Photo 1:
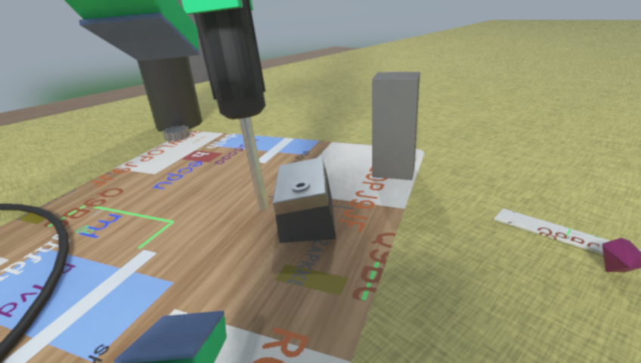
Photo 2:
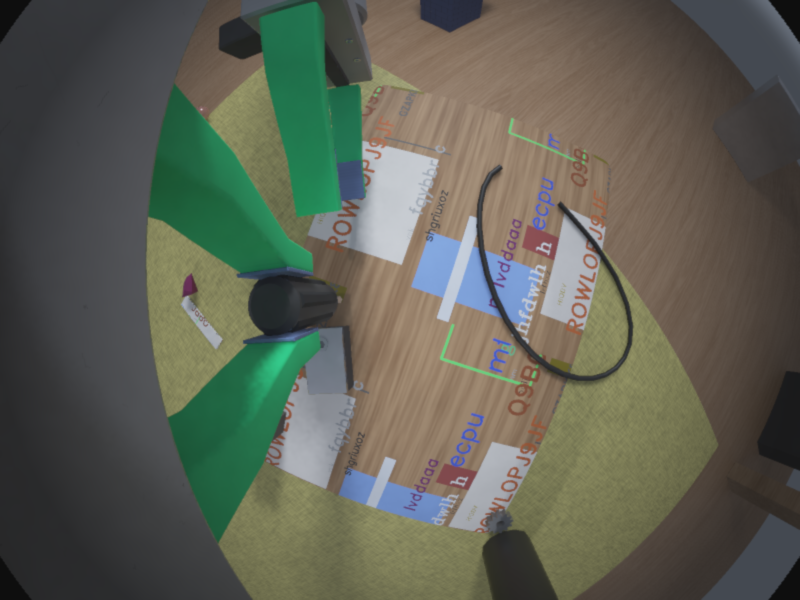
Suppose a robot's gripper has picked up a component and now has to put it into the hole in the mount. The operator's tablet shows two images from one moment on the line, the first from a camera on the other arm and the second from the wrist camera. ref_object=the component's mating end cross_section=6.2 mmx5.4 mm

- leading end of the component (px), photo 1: (263, 208)
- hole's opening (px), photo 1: (300, 185)
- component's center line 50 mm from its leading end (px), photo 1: (245, 122)
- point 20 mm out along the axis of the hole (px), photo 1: (293, 157)
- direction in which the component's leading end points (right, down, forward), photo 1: [0.12, 0.91, 0.39]
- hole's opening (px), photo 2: (320, 344)
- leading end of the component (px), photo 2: (338, 299)
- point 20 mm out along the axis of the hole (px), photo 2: (315, 346)
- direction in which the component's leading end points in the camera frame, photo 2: [0.00, -0.02, 1.00]
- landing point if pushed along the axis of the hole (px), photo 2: (340, 300)
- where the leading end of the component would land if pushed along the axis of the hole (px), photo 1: (267, 220)

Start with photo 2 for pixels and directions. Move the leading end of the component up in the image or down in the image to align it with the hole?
down

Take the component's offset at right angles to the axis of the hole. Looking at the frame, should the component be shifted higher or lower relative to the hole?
Lower

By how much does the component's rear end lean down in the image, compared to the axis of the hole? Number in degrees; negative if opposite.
4

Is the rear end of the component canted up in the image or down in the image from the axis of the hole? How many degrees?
down, 4 degrees

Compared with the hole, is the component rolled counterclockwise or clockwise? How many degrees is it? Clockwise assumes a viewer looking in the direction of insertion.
Hard to tell from this view: probably between 16 degrees clockwise and 17 degrees counterclockwise. A closer look or another angle would help.

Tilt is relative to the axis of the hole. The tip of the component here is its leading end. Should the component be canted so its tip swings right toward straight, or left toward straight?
Left

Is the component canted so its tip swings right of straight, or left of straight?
Right
